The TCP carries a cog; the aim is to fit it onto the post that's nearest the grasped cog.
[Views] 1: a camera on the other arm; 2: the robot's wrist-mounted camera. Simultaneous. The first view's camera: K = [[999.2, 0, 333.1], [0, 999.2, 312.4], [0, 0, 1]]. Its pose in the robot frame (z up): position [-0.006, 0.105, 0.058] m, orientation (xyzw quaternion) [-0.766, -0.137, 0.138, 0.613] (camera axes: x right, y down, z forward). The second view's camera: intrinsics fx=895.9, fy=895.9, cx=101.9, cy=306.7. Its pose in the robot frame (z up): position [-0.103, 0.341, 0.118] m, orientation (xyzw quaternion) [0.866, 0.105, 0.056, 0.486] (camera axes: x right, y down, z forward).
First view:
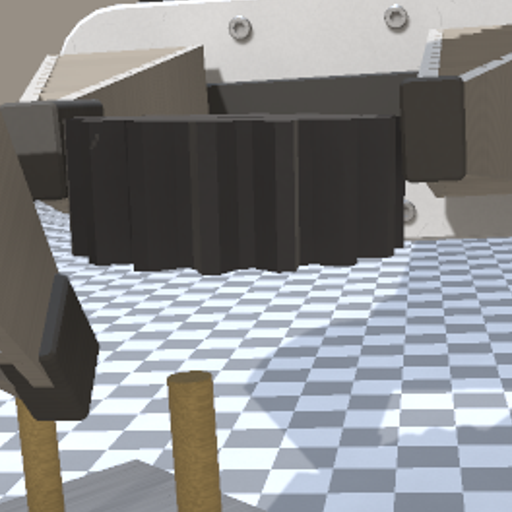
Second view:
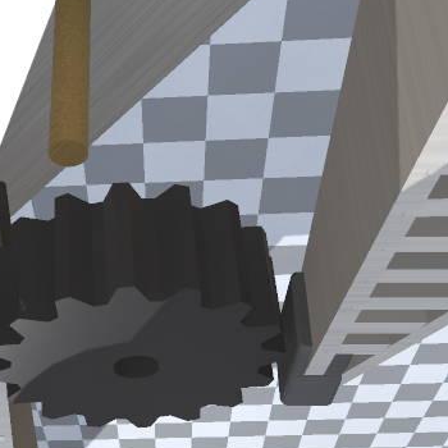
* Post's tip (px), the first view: [189, 376]
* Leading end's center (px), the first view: [240, 246]
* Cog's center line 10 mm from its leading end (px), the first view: [238, 172]
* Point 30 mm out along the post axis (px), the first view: [173, 172]
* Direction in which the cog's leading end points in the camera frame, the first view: [0.01, 0.98, 0.21]
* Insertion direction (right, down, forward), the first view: [0.04, 0.98, 0.21]
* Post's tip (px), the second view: [68, 153]
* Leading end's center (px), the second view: [130, 271]
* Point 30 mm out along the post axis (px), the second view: [63, 306]
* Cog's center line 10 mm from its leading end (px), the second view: [133, 325]
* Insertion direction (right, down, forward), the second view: [0.00, -0.85, 0.52]
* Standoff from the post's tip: 20 mm
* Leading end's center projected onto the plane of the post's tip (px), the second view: [129, 174]
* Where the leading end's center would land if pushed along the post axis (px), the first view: [249, 387]
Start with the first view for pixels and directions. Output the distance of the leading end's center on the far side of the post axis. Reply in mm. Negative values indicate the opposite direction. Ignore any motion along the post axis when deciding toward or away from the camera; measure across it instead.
-8
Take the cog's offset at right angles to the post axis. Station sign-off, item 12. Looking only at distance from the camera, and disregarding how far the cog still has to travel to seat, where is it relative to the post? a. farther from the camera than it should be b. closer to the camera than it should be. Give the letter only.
b
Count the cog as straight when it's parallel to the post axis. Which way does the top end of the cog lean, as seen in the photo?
Right
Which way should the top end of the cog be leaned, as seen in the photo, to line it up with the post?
Left
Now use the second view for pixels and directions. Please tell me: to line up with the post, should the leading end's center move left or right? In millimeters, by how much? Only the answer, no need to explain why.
10 mm left
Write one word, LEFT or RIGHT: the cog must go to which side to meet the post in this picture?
LEFT
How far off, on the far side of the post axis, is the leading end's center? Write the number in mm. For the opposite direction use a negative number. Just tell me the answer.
+5
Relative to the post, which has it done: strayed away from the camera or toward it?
away
